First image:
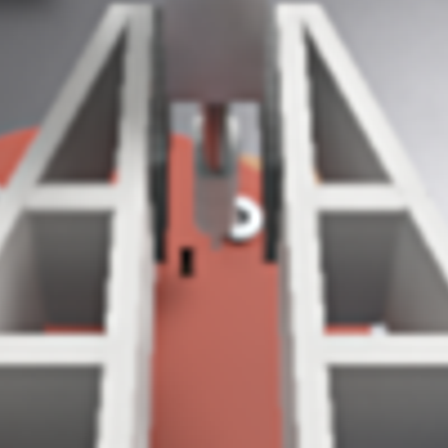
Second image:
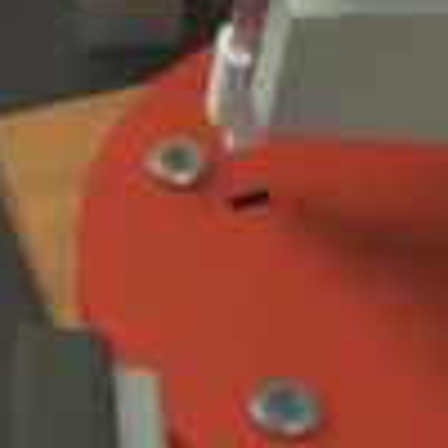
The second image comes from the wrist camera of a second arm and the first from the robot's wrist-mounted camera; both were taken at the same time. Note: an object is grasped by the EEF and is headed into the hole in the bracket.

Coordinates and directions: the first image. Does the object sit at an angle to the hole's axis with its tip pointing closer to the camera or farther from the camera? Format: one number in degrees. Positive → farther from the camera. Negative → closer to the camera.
0

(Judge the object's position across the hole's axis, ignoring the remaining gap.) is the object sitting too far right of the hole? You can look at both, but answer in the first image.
yes

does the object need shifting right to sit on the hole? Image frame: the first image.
no

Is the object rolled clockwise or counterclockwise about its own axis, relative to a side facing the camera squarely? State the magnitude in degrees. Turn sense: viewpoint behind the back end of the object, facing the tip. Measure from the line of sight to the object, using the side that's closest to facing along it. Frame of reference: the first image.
Unclear from this view: probably between 23° clockwise and 16° counterclockwise. A closer look or another angle would help.

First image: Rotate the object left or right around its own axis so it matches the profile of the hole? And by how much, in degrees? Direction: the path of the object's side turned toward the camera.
Can't tell exactly from this view: probably between 14° left and 19° right. I'd look again from closer, or from another side.

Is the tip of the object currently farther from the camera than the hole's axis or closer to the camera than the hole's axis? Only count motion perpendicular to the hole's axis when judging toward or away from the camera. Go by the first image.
farther

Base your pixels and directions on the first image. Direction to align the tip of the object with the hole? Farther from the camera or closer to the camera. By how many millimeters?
0.7 mm closer

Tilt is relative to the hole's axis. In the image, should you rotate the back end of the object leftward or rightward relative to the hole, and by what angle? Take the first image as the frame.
Rightward, 7°

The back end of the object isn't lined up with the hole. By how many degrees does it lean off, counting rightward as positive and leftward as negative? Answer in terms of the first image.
-7°

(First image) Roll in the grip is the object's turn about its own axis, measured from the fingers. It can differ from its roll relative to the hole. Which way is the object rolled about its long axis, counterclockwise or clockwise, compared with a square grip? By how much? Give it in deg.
Can't tell exactly from this view: somewhere between 10° clockwise and 23° counterclockwise. I'd look again from closer, or from another side.
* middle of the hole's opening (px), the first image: x=187, y=261
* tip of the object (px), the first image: x=215, y=237
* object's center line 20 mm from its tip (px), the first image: x=215, y=122
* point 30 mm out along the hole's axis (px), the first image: x=218, y=96
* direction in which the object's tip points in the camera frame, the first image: [0.00, 0.64, 0.77]
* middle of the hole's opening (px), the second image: x=250, y=199
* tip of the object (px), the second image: x=244, y=144
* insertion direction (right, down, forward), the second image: [0.03, 0.51, 0.86]
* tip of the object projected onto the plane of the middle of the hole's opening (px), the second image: x=239, y=180
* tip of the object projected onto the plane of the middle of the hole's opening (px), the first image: x=209, y=261
